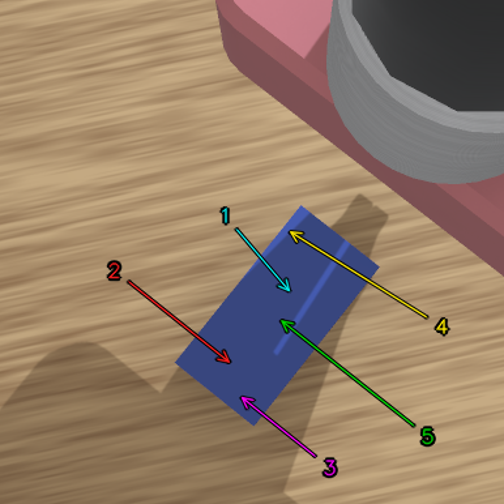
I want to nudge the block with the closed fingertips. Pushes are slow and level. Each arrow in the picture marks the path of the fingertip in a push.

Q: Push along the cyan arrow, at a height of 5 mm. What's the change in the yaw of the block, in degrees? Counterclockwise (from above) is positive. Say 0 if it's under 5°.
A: -26
